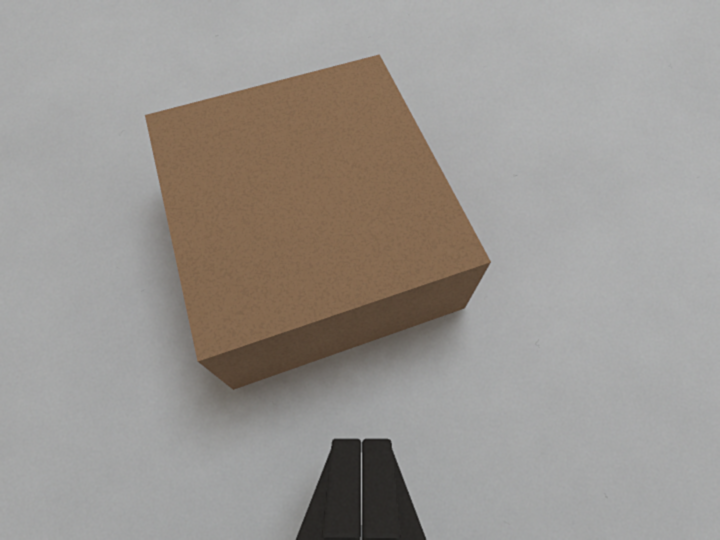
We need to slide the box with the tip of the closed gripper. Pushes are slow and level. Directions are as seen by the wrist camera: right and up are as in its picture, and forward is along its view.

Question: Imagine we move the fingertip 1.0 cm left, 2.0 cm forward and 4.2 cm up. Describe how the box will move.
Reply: It slides along with almost no turn.

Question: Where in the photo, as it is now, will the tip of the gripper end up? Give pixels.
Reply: (327, 284)

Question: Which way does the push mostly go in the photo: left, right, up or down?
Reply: up

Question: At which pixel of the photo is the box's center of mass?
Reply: (309, 214)

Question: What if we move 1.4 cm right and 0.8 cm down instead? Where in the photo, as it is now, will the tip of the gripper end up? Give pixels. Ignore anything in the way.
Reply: (415, 482)

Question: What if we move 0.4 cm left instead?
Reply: (346, 450)

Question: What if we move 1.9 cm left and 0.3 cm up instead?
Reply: (289, 437)
